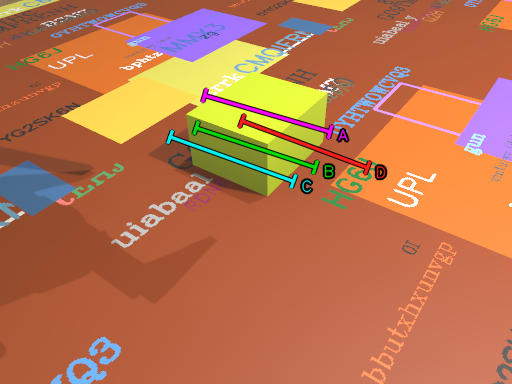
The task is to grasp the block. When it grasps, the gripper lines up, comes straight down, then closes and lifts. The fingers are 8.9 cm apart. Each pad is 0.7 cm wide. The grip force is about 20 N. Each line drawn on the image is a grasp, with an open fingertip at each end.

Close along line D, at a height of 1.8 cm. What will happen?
A finger hits the block on the way in.
